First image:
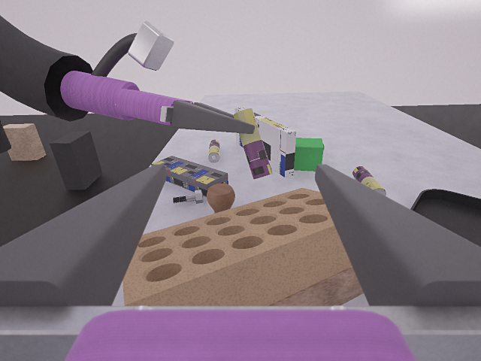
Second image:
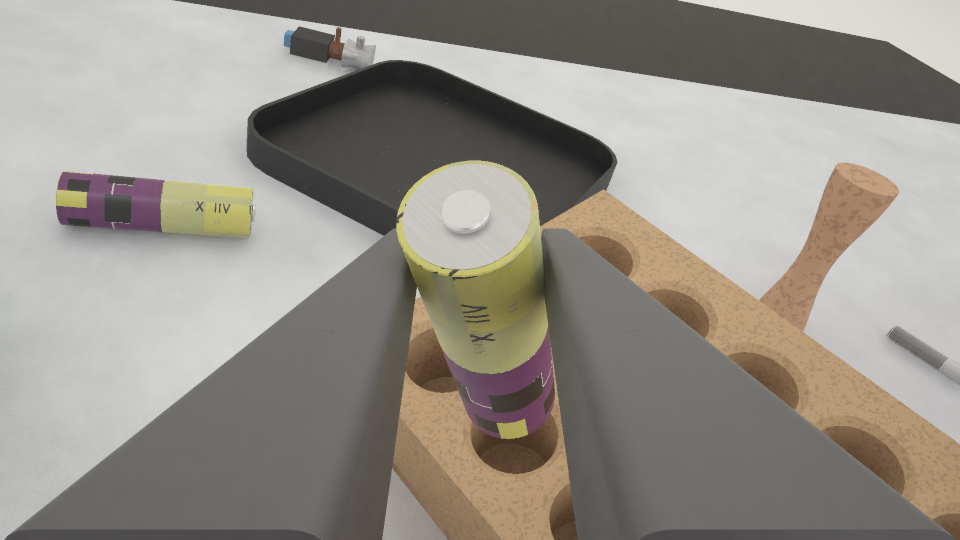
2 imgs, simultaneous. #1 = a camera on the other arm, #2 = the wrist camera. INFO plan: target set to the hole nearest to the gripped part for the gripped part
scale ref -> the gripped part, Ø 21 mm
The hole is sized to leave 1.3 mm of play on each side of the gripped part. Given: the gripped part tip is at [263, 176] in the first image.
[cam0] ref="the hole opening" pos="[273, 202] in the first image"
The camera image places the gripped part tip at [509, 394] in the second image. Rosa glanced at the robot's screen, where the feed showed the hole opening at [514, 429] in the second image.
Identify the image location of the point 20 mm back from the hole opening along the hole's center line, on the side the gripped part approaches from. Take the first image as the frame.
[271, 184]

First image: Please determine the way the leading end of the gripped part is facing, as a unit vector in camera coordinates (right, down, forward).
[0.30, 0.95, 0.03]

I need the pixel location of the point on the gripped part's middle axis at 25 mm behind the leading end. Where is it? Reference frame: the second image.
[497, 347]

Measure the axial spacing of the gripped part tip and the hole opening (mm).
28.7

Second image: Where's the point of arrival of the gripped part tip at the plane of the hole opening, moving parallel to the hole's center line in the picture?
[505, 455]

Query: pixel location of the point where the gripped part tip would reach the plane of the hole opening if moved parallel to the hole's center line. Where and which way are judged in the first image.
[266, 202]

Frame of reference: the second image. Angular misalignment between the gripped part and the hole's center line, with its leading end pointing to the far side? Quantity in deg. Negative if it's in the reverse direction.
11

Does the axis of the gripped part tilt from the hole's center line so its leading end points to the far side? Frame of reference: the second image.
Yes

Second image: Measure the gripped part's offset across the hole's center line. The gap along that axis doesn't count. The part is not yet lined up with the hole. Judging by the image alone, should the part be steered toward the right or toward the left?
Toward the right

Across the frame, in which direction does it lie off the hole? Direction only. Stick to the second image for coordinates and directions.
left

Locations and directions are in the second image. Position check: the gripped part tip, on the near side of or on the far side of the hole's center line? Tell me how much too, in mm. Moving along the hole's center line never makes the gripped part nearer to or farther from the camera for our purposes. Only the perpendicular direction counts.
7.8 mm to the near side

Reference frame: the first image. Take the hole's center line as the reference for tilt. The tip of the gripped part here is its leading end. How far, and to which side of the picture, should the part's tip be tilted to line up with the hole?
9° to the left

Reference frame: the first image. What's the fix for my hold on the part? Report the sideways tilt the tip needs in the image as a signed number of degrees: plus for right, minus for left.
-9°
